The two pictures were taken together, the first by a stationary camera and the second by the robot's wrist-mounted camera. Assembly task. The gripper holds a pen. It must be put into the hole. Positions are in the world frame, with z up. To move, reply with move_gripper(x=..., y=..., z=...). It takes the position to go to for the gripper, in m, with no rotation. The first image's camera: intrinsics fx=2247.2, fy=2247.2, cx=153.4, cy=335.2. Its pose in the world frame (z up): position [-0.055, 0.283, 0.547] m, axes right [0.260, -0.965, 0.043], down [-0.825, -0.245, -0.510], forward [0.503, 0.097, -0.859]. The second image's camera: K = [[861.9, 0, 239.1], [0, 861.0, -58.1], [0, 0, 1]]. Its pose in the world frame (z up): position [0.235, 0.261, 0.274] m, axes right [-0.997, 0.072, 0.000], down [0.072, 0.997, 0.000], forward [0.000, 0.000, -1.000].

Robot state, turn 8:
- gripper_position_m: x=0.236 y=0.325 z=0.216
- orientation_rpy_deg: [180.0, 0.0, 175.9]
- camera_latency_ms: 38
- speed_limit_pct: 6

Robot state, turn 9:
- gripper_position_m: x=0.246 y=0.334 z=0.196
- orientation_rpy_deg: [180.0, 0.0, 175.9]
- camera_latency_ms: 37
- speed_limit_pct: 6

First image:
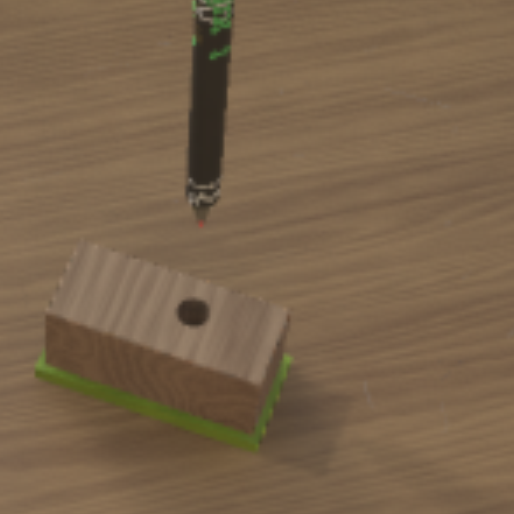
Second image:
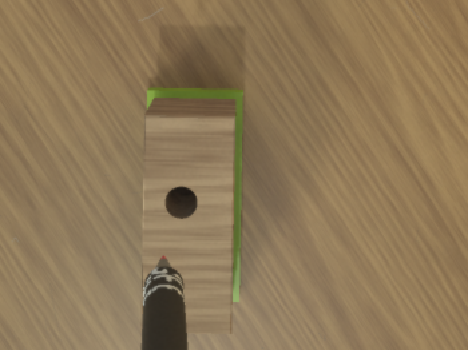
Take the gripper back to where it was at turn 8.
move_gripper(x=0.236, y=0.325, z=0.216)
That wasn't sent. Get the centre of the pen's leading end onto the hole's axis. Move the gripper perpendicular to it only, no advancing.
move_gripper(x=0.244, y=0.333, z=0.196)
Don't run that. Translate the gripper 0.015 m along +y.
move_gripper(x=0.246, y=0.349, z=0.196)
